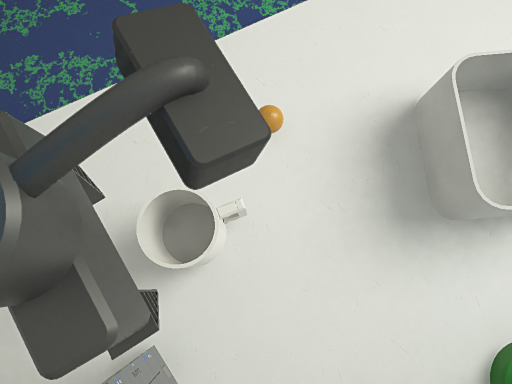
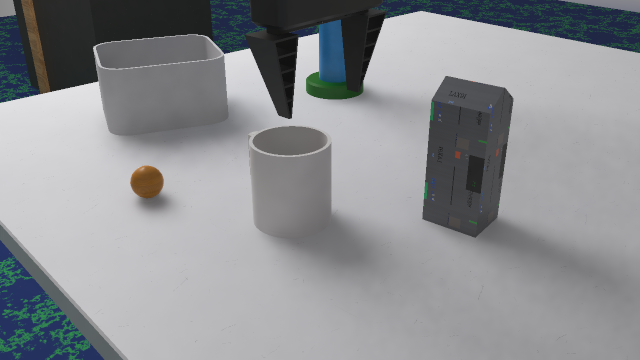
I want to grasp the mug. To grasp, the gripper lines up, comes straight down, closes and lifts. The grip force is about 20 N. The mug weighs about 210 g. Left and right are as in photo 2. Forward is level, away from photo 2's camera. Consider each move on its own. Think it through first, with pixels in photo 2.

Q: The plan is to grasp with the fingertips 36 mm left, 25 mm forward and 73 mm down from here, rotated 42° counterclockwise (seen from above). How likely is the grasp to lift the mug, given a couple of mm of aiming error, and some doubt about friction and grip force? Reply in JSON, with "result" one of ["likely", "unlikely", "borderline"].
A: Open fingertips: [286, 148] and [281, 186]
Their height above the table: 57 mm
Way in: clear.
The fingers overlap it by 27 mm from their tips.
Width at the pads: 77 mm
Once gripped, the pads press on it head-on.
Weight: about 210 g
Center of mass: [287, 183], 8 mm horizontally from the middle of where it's gripped
The pads can hold that.
Answer: {"result": "likely"}

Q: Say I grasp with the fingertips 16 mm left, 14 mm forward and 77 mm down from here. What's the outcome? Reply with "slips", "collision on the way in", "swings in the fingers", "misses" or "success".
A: Open fingertips: [271, 191] and [333, 160]
Their height above the table: 53 mm
Way in: clear.
The fingers overlap it by 31 mm from their tips.
Width at the pads: 75 mm
Once gripped, the pads press on it about 10° from head-on.
Weight: about 210 g
Center of mass: [287, 183], 24 mm horizontally from the middle of where it's gripped
The pads can hold that.
Answer: success
